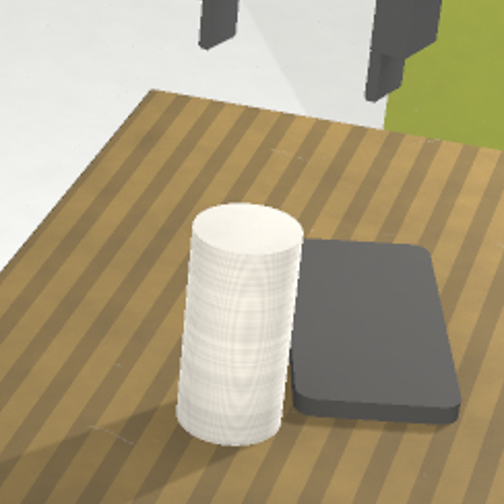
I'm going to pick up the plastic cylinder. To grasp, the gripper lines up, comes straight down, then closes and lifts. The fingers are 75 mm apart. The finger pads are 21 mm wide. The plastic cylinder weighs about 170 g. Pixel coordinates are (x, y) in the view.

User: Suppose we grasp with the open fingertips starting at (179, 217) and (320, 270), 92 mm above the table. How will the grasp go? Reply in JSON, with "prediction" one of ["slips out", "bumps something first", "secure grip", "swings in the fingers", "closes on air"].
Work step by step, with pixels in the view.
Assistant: Way in: clear.
The fingers overlap it by 8 mm from their tips.
Width at the pads: 48 mm
Once gripped, the pads press on it head-on.
Weight: about 170 g
Center of mass: (237, 325), 2 mm horizontally from the middle of where it's gripped
The pads can hold that.
Answer: {"prediction": "secure grip"}
